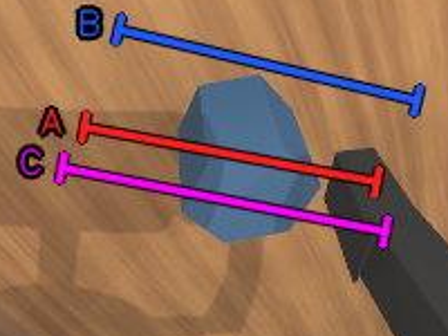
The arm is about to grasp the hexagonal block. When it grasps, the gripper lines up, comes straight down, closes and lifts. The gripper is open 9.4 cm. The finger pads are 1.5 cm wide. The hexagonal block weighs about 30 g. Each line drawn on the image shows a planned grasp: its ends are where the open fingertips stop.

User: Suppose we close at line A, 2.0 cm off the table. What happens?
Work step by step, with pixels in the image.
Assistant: Open fingertips: (84, 127) and (376, 181)
Way in: clear.
The fingers overlap it by 1.6 cm from their tips.
Width at the pads: 3.2 cm
Once gripped, the pads press on it head-on.
Weight: about 30 g
Center of mass: (243, 157), 0.0 cm horizontally from the middle of where it's gripped
The pads can hold that.
Answer: It's held firmly, and lifts cleanly.
